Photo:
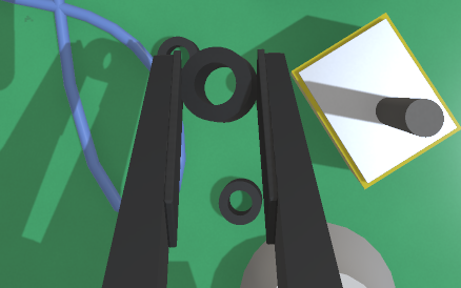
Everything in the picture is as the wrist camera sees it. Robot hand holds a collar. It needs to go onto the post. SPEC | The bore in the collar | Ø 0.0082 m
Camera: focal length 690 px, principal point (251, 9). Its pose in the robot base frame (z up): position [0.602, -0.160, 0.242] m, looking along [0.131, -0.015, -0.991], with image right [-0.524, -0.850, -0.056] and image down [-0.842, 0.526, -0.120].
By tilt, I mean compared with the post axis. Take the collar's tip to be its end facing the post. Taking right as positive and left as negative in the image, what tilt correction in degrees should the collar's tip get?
-7°

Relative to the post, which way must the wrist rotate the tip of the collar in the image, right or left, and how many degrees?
Left, 7 degrees

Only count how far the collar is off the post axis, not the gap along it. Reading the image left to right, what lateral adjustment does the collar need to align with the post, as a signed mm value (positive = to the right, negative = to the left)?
+40.3 mm

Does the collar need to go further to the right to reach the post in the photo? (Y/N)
Y

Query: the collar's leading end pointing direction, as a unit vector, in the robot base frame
[-0.13, -0.06, -0.99]

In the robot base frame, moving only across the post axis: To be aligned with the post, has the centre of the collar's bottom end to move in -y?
Yes

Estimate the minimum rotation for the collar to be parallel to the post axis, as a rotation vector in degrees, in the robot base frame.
[3, -7, 0]

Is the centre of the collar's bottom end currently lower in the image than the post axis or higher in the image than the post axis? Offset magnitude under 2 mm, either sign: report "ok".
Higher

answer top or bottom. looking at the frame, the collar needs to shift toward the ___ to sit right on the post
bottom

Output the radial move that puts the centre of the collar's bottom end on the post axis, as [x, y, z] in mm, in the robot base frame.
[-26.4, -31.1, 0.0]

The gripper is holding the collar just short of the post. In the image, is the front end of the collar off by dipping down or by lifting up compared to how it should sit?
down
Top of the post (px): (424, 117)
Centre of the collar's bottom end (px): (224, 87)
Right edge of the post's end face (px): (444, 118)
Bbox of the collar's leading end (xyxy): [190, 52, 258, 122]
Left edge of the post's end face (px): (405, 117)
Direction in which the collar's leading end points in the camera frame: [0.17, 0.19, 0.97]

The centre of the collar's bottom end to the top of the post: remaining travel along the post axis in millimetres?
Hard to tell when looking along the axis: probably 0 to 16 mm. A look from the side would settle it.
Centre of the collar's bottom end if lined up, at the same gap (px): (427, 118)
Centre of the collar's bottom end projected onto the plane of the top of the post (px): (225, 87)
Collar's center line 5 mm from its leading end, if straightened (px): (221, 87)
